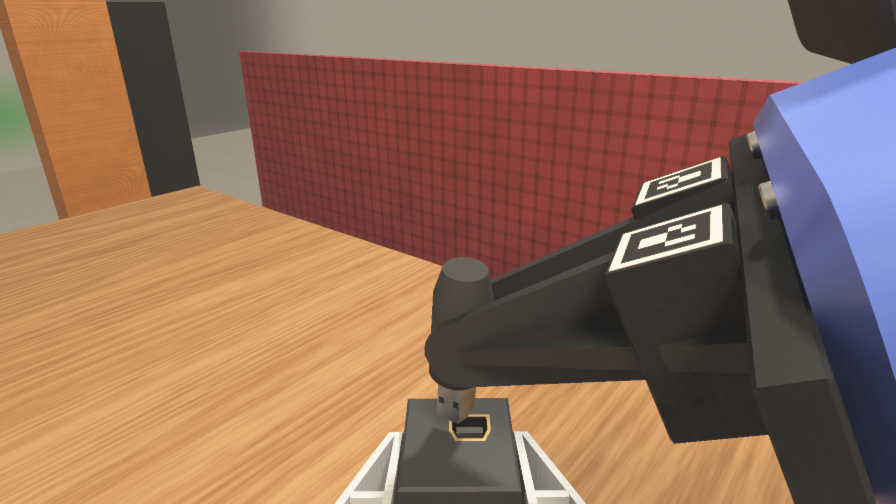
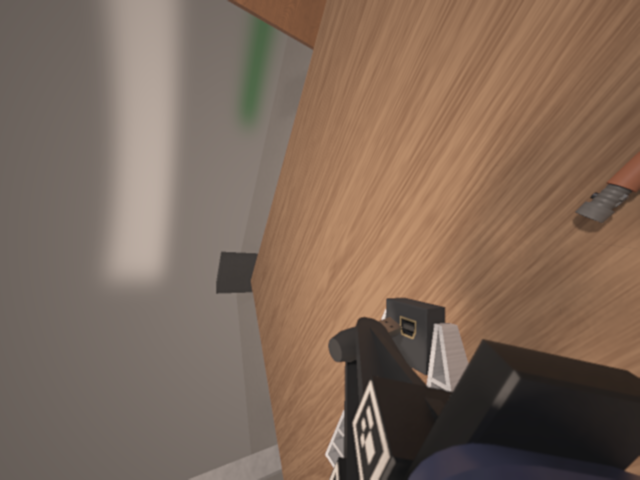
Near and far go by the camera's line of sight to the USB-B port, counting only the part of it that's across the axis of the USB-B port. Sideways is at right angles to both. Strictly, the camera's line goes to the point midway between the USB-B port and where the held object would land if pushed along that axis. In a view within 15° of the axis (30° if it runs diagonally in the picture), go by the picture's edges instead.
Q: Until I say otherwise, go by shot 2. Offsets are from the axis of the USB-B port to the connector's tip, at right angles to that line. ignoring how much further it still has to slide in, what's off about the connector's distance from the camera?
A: it's too far
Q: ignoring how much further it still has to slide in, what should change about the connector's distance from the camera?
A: make it closer
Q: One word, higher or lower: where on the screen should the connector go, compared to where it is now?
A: lower
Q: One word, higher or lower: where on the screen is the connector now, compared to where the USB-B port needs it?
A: higher
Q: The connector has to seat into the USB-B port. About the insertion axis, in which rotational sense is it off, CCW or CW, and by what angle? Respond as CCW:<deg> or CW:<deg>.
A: CW:23.4
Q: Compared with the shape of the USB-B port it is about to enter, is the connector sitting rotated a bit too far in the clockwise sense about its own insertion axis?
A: Yes
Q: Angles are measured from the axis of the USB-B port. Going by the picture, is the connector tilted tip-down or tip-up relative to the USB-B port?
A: tip-up
